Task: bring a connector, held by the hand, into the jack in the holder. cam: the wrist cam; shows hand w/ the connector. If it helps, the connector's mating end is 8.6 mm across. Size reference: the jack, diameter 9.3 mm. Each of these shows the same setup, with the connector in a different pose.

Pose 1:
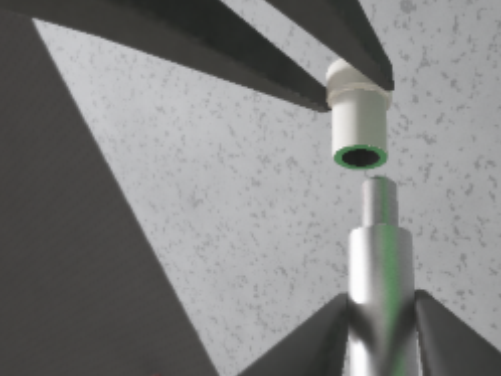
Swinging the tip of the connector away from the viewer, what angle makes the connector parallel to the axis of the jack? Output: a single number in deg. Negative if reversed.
0.0
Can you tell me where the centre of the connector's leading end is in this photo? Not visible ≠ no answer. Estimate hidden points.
(379, 181)

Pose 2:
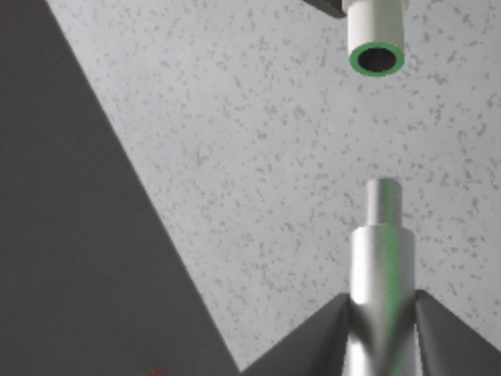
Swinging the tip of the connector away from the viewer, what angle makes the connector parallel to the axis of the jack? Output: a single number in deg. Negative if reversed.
-0.4
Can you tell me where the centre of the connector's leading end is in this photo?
(384, 181)

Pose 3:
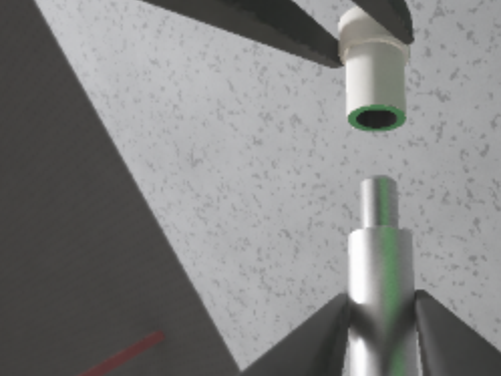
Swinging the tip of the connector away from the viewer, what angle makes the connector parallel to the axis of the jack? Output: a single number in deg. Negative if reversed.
0.0
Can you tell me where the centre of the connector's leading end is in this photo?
(378, 179)

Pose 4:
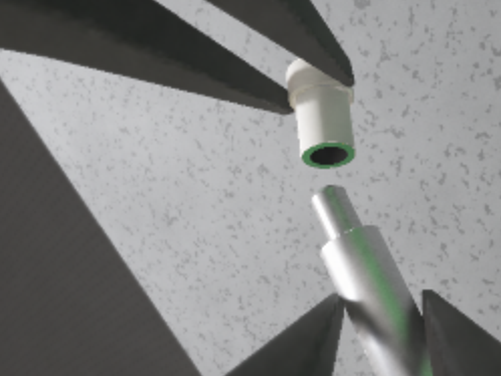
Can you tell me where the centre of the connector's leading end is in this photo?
(326, 191)

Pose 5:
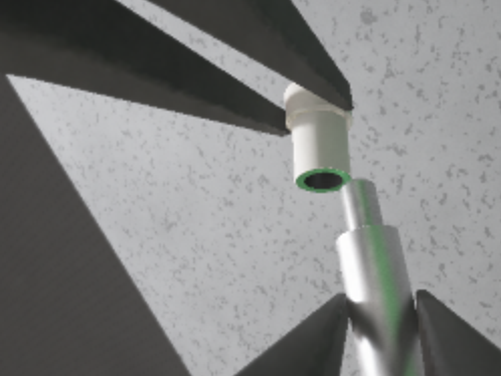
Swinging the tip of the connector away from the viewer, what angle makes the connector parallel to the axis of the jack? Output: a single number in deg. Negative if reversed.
-0.5
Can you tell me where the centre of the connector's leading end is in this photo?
(356, 183)

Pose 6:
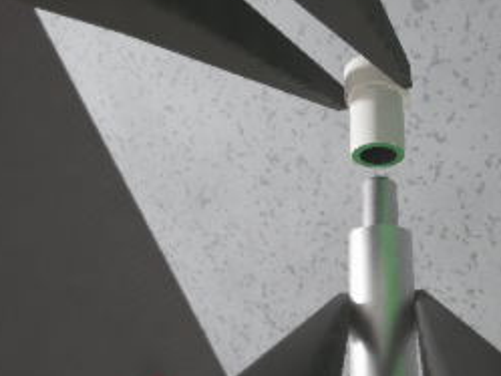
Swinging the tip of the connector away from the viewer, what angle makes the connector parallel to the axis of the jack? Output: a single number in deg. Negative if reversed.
0.0
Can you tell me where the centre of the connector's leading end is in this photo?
(379, 181)

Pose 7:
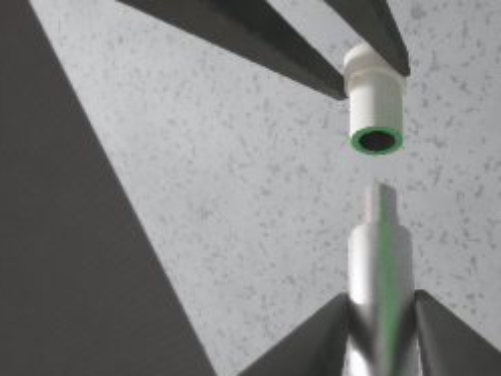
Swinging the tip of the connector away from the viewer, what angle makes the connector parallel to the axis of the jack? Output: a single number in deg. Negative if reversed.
-8.3
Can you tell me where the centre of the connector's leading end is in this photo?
(379, 190)

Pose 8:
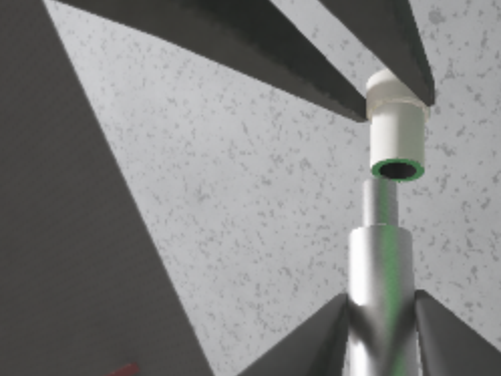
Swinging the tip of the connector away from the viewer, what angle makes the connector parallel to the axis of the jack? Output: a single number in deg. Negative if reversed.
0.0
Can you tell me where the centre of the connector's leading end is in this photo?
(379, 181)
